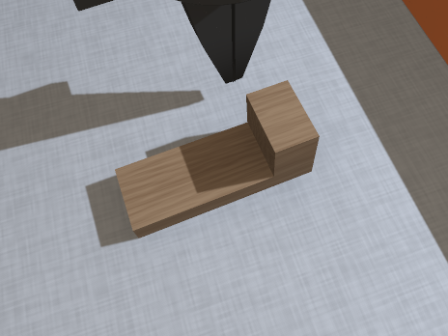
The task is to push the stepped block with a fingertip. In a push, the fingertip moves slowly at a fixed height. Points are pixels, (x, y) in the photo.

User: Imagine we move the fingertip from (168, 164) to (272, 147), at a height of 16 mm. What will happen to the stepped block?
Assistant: It slides along with almost no turn.
